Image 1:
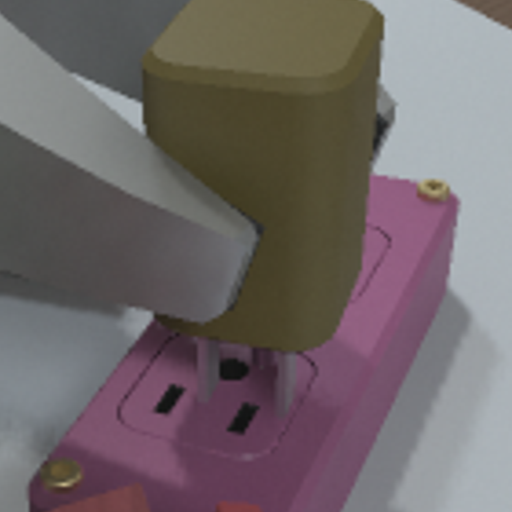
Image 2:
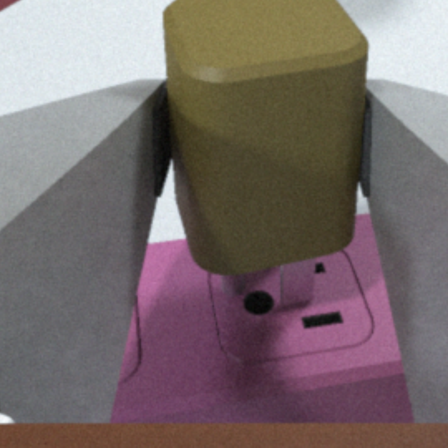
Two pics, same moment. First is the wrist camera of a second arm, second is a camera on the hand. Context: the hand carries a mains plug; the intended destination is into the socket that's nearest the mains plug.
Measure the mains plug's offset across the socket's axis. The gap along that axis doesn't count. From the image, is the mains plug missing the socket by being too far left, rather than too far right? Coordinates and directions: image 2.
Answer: Yes
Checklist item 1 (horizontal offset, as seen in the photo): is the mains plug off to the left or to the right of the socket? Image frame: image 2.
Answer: Left
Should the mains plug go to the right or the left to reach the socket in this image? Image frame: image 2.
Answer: The right
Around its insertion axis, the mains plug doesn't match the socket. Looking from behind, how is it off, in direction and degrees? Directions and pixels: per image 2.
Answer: Counter-clockwise by 5°
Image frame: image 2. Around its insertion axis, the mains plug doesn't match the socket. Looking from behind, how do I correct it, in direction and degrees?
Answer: Clockwise by 5°
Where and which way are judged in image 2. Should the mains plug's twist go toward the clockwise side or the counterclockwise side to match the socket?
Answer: clockwise
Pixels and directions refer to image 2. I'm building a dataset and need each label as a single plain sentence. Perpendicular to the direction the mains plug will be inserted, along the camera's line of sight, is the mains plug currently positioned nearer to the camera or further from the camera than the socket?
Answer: It is positioned further from the camera.
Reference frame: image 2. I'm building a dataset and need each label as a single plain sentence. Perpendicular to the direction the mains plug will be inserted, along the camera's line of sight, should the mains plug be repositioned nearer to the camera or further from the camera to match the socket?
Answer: It should be repositioned nearer to the camera.
